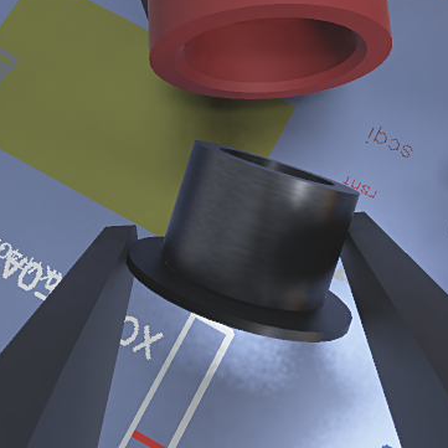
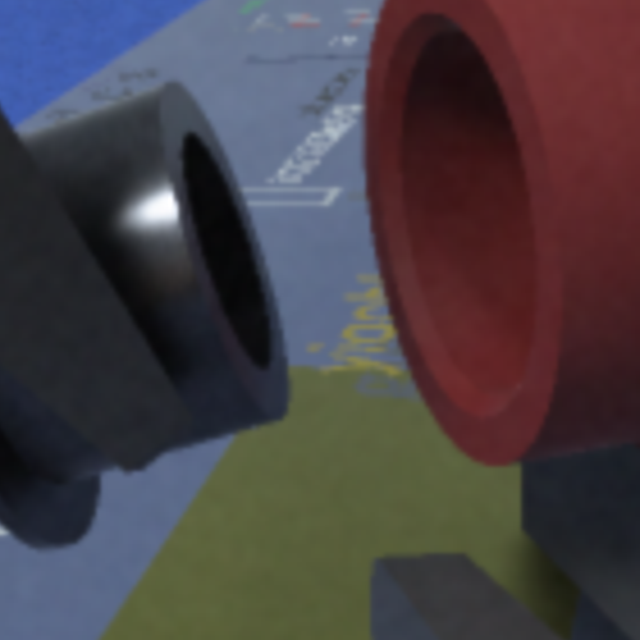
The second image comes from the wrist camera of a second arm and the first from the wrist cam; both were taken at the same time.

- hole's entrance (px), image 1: (270, 60)
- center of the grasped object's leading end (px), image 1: (277, 166)
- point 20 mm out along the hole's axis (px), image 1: (276, 145)
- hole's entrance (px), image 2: (449, 217)
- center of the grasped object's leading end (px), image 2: (228, 250)
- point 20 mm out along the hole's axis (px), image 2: (272, 246)
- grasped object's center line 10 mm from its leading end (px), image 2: (142, 278)
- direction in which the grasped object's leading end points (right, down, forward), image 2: [0.91, -0.29, -0.29]
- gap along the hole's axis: 24.8 mm
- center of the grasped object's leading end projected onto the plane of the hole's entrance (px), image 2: (448, 214)
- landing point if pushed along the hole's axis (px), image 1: (269, 60)
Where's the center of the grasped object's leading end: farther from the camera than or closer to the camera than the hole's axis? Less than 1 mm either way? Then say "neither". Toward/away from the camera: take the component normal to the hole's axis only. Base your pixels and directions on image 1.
neither
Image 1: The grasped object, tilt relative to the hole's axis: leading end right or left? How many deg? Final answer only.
right, 22°
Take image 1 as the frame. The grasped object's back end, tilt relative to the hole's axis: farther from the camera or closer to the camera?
farther
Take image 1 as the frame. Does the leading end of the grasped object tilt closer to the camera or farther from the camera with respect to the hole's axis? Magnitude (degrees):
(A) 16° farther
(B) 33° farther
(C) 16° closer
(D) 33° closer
C
